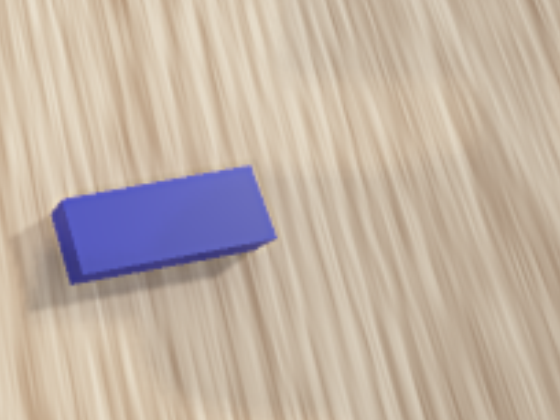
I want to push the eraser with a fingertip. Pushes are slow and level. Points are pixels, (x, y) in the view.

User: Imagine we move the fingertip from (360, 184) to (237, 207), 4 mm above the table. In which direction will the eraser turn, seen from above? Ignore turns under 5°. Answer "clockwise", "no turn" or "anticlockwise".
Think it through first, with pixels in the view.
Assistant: In the view, it goes mostly left.
The center of mass is at (160, 225).
The push's line passes through the center of mass.
Pushing left, through the center of mass, slides it with almost no turn.
Answer: no turn
